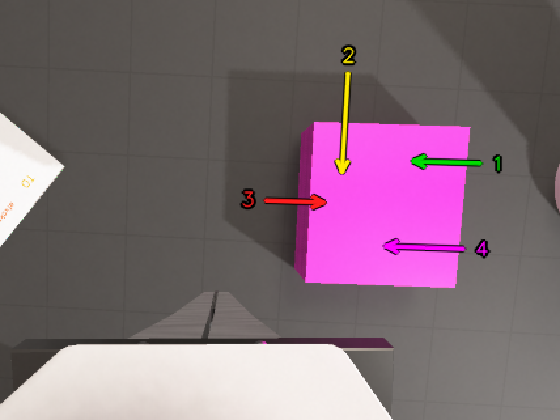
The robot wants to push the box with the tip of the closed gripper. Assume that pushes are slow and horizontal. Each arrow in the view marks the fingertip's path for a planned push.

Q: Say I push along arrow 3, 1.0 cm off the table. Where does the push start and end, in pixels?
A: From (266, 200) to (323, 202)

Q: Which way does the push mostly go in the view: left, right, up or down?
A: right

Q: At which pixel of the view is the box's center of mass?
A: (372, 205)

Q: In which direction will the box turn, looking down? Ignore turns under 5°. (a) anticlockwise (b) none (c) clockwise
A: b
